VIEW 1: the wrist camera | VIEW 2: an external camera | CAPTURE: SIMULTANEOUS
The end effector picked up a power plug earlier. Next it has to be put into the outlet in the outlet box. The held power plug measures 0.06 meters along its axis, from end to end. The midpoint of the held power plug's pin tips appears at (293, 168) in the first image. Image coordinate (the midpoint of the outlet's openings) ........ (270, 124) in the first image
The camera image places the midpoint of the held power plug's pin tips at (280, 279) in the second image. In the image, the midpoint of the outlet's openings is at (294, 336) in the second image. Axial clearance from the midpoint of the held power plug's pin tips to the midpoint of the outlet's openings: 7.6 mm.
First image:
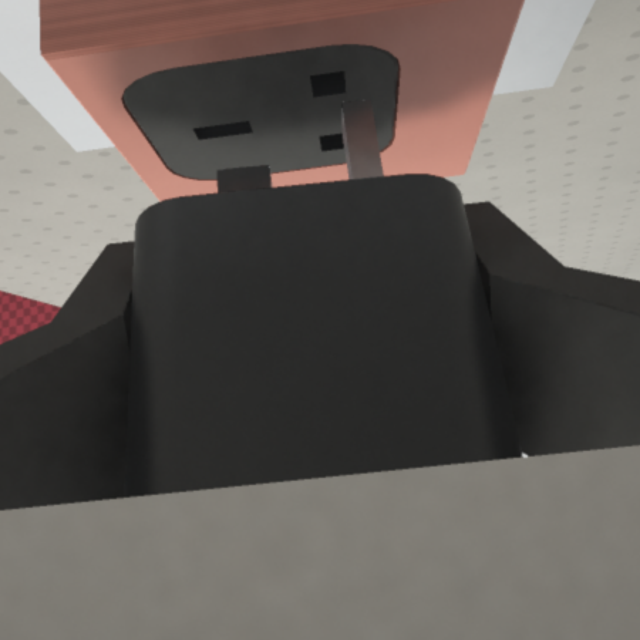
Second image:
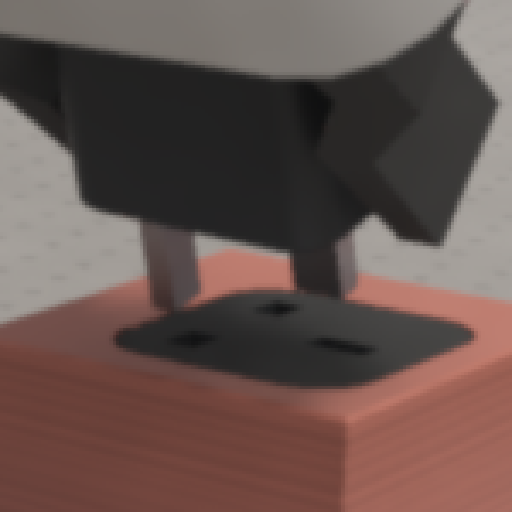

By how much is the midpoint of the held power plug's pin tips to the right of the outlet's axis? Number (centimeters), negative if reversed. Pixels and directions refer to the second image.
-0.2
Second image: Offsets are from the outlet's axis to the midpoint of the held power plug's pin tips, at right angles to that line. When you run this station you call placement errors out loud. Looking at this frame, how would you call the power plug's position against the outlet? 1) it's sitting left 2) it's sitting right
1
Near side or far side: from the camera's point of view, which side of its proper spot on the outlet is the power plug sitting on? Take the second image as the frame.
Far side
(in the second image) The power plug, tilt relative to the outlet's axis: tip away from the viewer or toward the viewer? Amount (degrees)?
away, 15 degrees
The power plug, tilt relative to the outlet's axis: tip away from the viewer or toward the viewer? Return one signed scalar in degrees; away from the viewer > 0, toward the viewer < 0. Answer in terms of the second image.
15
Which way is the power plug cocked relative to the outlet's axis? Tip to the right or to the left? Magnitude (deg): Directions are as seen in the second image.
right, 9 degrees
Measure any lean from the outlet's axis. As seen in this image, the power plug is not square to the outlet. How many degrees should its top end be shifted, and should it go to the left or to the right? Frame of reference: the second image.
9 degrees, to the right
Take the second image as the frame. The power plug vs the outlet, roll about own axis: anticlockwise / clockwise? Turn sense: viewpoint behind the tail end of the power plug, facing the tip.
clockwise
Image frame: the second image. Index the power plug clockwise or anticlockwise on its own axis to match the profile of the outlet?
anticlockwise
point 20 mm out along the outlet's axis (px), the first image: (283, 248)
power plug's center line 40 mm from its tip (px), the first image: (317, 420)
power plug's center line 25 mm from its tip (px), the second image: (258, 117)
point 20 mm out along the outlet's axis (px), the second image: (301, 194)
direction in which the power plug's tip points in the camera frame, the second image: [0.20, 0.88, 0.42]
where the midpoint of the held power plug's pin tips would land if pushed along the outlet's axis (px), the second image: (277, 332)
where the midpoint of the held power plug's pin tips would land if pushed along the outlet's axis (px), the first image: (288, 121)
